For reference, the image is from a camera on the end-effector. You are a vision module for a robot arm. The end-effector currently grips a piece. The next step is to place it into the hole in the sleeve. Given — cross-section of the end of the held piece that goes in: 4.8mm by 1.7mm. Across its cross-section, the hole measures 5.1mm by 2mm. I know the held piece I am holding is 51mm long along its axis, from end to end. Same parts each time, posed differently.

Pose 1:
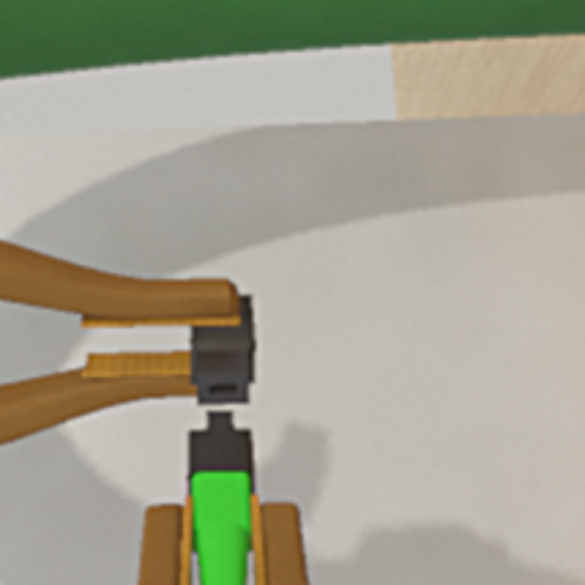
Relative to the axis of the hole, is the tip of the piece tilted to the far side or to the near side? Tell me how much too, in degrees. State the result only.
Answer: Near side, 5.5°

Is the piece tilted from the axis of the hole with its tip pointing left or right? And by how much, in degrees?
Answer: Left, 0.3°
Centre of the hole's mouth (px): (223, 389)
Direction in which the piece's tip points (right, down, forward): [-0.03, -0.50, 0.87]

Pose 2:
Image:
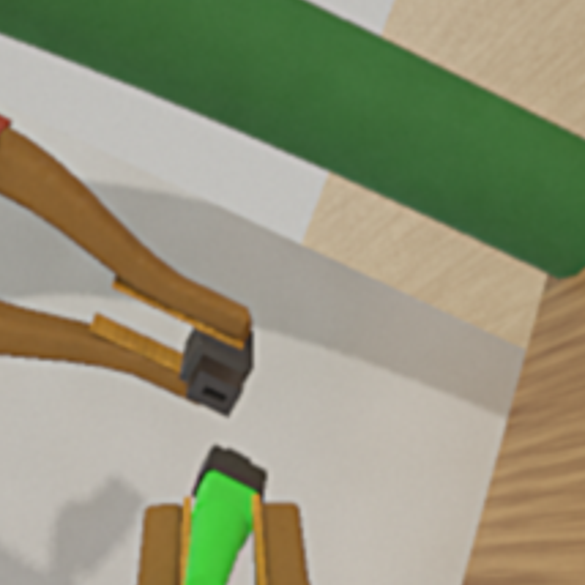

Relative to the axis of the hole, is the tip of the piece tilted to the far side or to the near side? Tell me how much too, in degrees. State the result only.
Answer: Far side, 9.2°

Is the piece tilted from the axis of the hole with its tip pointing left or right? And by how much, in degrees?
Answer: Right, 4.5°
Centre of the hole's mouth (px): (214, 394)
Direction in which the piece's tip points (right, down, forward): [0.09, -0.17, 0.98]

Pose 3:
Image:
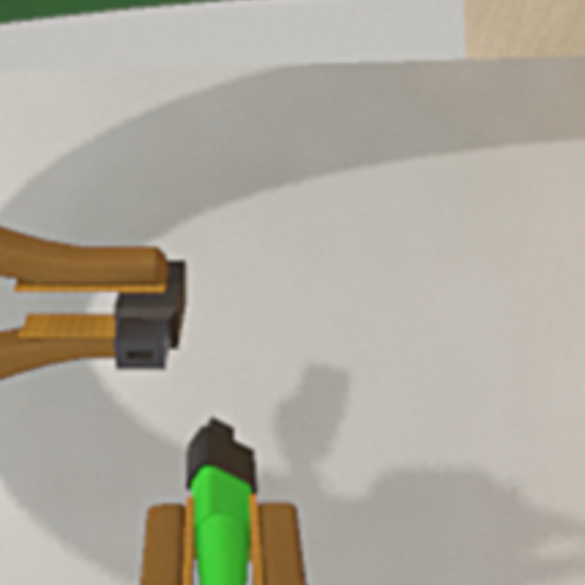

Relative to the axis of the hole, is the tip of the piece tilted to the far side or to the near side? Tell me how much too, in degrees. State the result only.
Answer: Far side, 4.6°

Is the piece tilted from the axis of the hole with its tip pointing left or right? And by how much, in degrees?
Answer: Left, 3.1°
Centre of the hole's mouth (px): (139, 355)
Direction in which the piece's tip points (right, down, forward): [-0.02, -0.41, 0.91]

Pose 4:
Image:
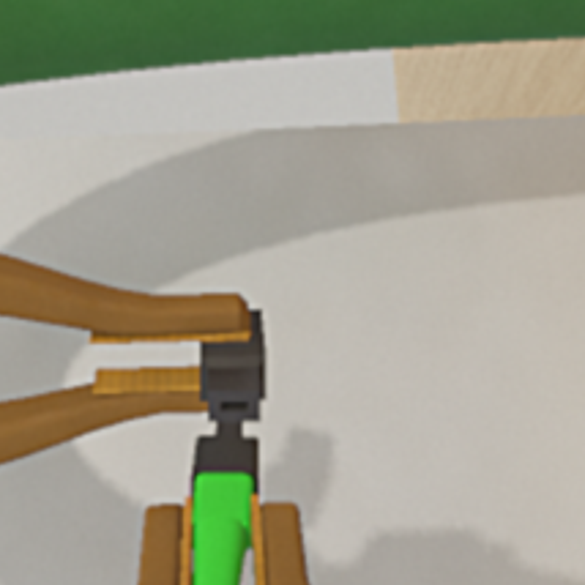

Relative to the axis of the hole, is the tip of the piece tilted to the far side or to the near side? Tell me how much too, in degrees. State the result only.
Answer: Far side, 0.6°

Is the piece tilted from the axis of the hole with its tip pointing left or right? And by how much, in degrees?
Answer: Right, 3.4°
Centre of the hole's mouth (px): (234, 406)
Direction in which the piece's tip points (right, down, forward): [0.04, -0.41, 0.91]

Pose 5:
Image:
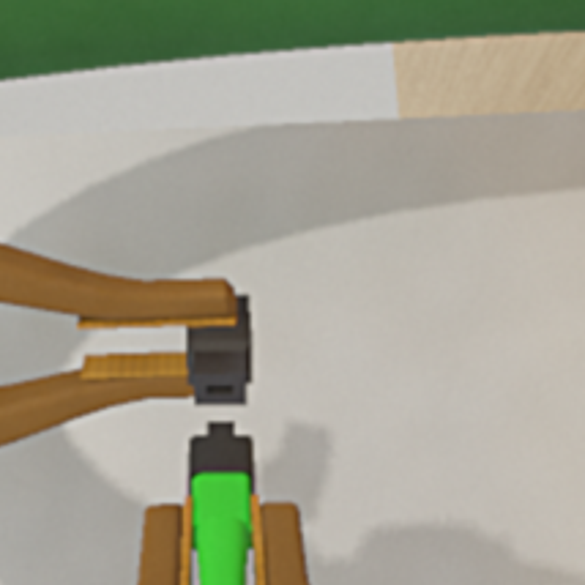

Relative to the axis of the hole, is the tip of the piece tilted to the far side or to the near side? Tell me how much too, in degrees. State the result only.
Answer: 0.0°

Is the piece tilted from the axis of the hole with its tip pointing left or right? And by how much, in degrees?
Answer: 0.0°
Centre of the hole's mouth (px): (220, 389)
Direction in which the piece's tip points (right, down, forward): [-0.02, -0.41, 0.91]

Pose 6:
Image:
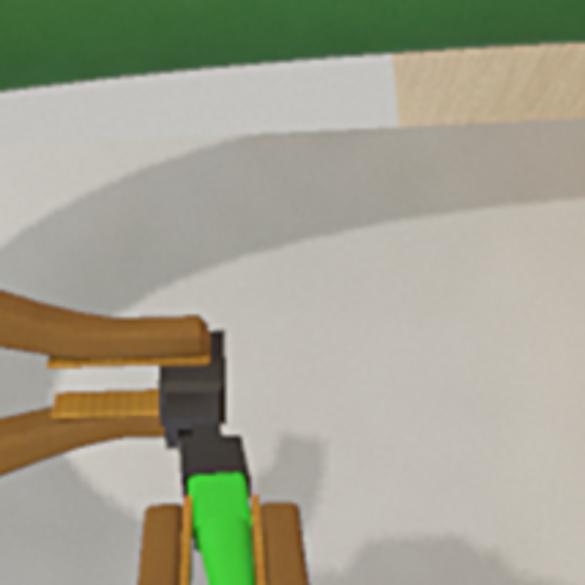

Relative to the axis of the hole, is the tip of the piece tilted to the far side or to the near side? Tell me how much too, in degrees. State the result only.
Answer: Far side, 0.9°

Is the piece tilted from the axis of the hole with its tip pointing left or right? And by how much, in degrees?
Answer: Left, 5.1°
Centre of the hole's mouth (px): (191, 433)
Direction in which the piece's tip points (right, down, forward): [-0.11, -0.40, 0.91]

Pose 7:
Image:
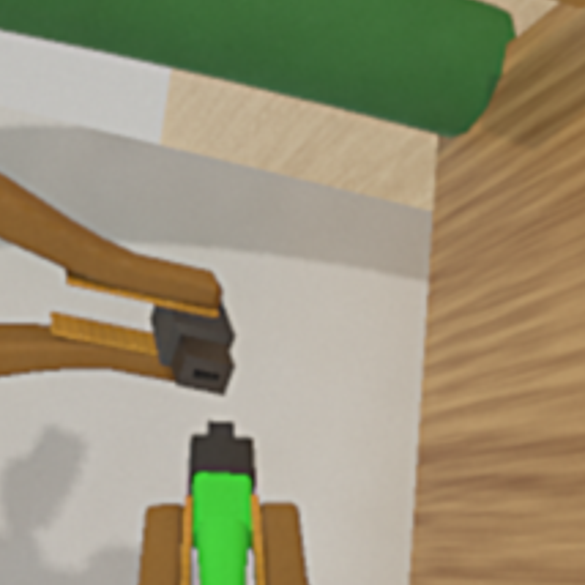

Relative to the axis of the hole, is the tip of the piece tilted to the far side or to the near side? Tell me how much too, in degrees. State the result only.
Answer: Far side, 2.6°

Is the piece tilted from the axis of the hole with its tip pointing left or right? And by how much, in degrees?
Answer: Right, 8.5°
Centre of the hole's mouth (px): (206, 376)
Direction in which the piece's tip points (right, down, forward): [-0.02, -0.41, 0.91]

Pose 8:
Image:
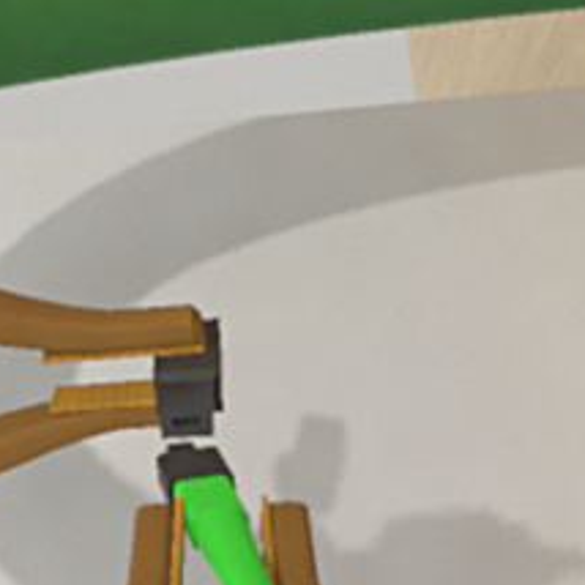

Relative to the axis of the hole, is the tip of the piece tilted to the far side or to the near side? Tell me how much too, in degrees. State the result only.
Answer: Far side, 11.0°

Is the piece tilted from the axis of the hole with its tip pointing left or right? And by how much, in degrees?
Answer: Left, 12.7°
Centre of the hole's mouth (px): (186, 422)
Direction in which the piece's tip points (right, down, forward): [-0.25, -0.25, 0.93]
